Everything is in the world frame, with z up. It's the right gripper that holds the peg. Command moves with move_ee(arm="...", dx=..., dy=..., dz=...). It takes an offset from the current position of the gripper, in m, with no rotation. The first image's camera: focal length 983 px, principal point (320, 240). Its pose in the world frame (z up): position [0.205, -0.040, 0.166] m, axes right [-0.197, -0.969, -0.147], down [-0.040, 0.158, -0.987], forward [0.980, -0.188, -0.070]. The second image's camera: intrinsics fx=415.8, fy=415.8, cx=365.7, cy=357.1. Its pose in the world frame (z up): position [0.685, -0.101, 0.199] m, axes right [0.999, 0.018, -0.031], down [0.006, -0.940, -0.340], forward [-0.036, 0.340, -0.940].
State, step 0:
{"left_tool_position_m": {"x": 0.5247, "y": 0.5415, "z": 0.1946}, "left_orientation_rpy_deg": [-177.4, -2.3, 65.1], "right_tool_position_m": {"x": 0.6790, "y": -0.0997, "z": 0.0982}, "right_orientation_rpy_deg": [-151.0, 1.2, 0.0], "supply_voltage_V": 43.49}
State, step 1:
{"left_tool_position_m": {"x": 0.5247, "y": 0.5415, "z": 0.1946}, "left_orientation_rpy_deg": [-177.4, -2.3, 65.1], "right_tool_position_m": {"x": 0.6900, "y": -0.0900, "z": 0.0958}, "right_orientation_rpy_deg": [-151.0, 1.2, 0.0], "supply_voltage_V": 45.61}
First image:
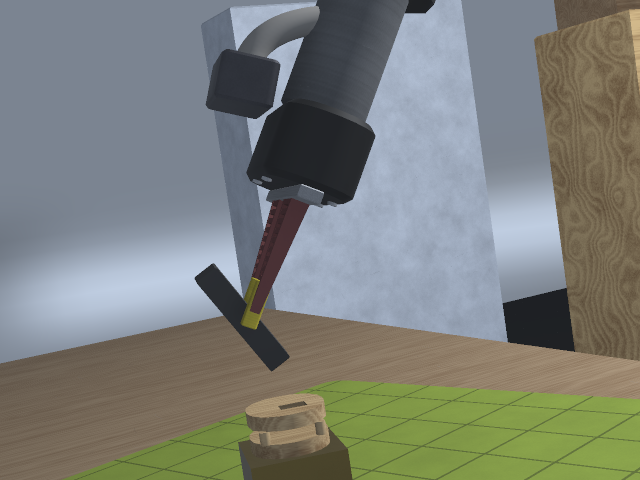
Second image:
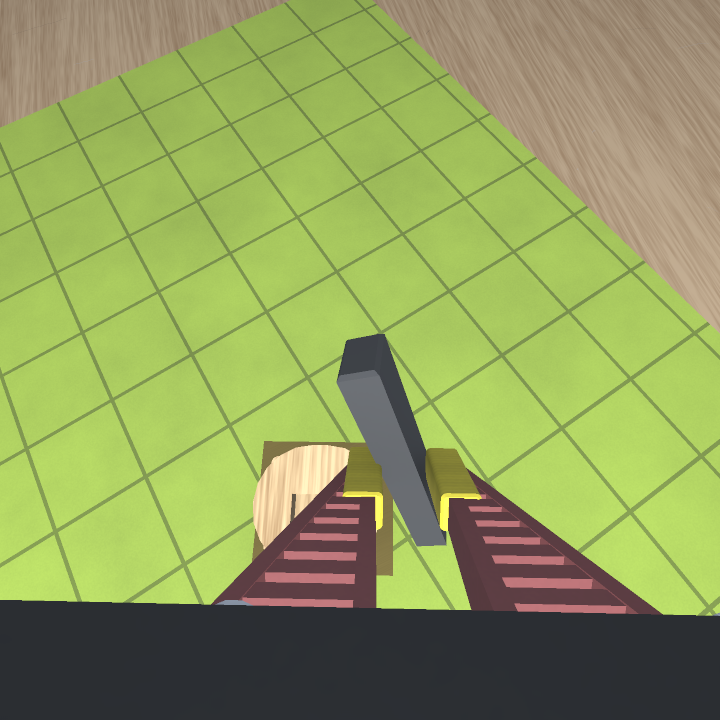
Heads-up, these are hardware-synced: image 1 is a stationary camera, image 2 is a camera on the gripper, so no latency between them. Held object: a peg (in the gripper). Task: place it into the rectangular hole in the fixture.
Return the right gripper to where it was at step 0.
move_ee(arm="right", dx=-0.0110, dy=-0.0097, dz=0.0024)
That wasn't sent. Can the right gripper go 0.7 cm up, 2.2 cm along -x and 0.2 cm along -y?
move_ee(arm="right", dx=-0.0220, dy=-0.0020, dz=0.0070)
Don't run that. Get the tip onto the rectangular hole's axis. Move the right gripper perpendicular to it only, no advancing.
move_ee(arm="right", dx=-0.0386, dy=0.0019, dz=0.0000)
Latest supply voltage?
45.61 V
